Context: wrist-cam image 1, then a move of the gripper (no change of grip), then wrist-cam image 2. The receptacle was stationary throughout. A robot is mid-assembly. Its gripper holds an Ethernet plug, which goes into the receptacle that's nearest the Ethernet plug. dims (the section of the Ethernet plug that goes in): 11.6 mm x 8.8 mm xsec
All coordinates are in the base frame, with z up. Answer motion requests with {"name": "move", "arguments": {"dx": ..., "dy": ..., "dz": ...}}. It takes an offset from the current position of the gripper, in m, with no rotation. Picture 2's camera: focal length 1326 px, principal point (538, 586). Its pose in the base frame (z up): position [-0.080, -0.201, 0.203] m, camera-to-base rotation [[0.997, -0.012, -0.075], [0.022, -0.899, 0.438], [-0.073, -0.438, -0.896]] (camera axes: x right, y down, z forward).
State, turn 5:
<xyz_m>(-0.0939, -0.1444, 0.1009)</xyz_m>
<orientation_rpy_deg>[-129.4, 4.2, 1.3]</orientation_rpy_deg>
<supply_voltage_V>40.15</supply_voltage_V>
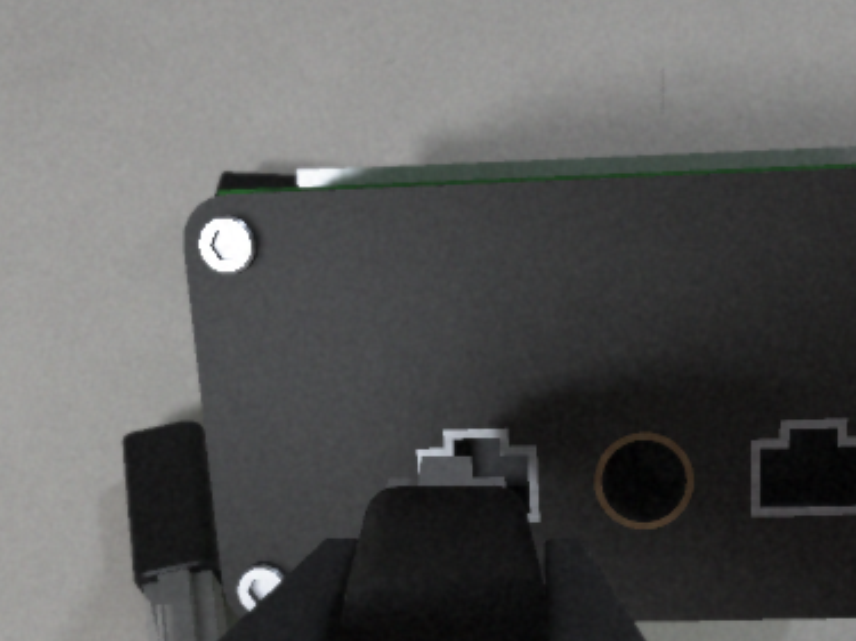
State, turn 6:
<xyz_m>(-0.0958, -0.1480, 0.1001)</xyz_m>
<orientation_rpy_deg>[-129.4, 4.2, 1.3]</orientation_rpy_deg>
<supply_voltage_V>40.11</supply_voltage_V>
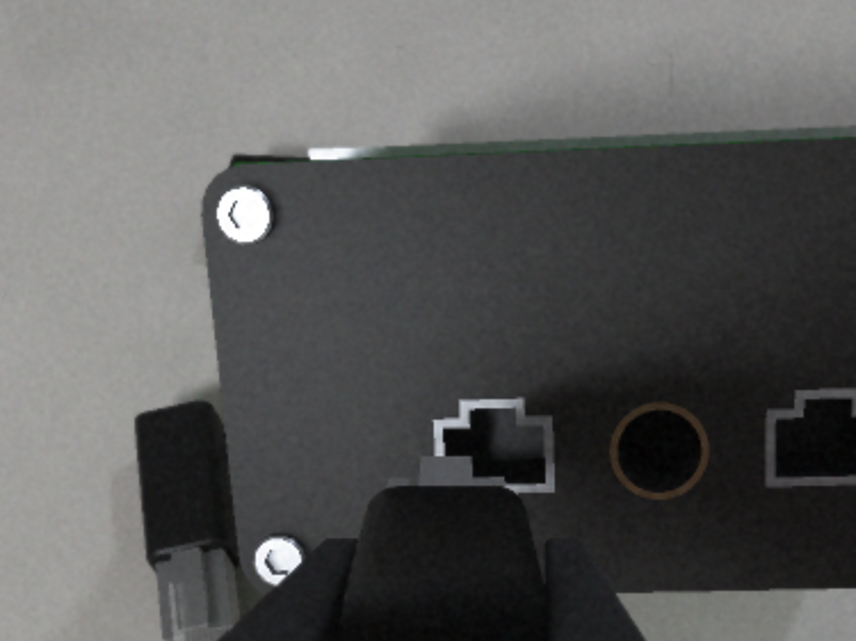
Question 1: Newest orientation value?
[-129.4, 4.2, 1.3]

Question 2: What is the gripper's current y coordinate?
-0.1480 m

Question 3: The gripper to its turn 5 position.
{"name": "move", "arguments": {"dx": 0.0019, "dy": 0.0036, "dz": 0.0008}}

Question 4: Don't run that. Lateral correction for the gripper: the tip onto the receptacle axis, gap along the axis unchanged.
{"name": "move", "arguments": {"dx": 0.0023, "dy": 0.0000, "dz": 0.0000}}
